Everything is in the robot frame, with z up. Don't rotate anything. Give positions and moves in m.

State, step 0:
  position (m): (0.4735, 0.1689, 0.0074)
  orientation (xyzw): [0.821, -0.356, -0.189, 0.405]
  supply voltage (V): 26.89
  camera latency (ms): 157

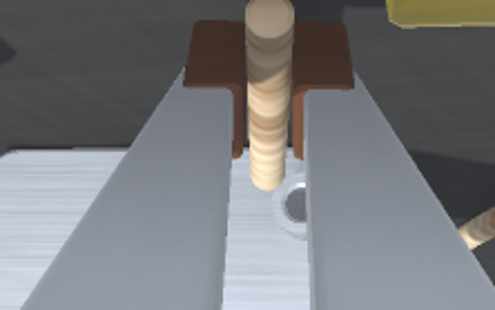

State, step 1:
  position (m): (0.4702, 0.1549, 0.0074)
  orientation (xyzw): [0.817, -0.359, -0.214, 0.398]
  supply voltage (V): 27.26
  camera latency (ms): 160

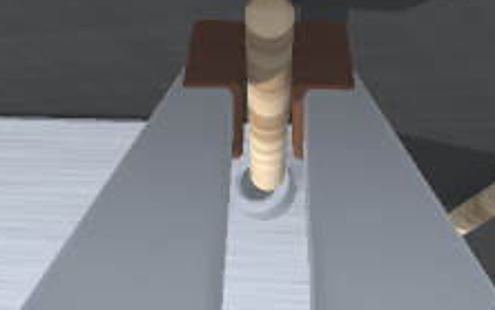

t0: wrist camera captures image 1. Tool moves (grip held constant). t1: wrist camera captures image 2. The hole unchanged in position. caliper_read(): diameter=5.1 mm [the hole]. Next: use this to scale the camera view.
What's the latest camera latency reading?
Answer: 160 ms

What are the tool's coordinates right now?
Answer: (0.4702, 0.1549, 0.0074)

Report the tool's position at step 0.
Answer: (0.4735, 0.1689, 0.0074)

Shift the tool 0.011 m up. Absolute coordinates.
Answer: (0.4702, 0.1549, 0.0184)
